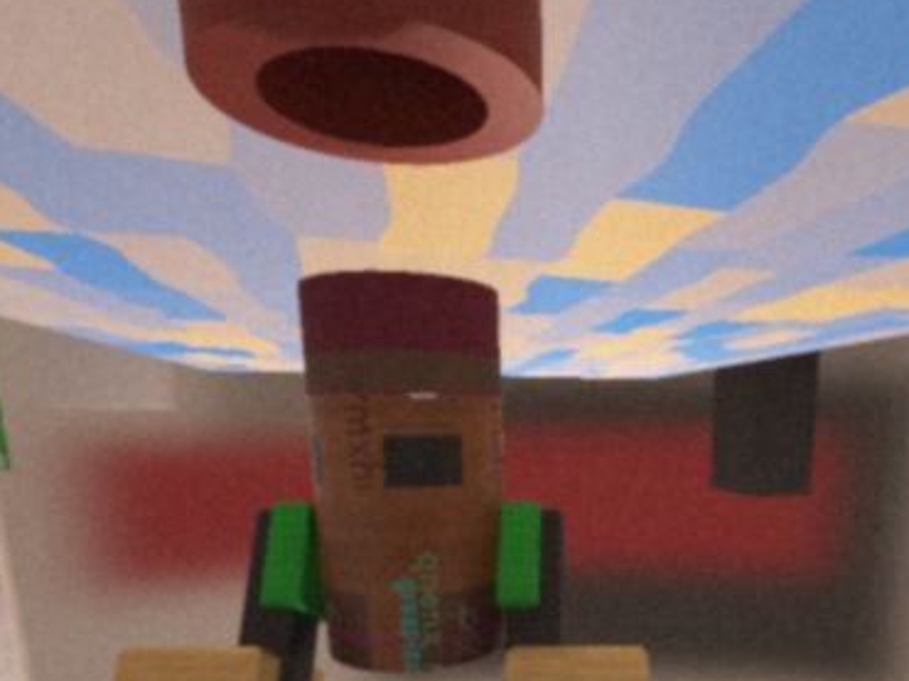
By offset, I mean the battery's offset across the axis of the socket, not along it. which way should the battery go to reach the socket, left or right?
left
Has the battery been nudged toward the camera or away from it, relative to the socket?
Away from it
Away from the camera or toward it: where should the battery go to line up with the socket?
Toward it
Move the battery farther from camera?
No
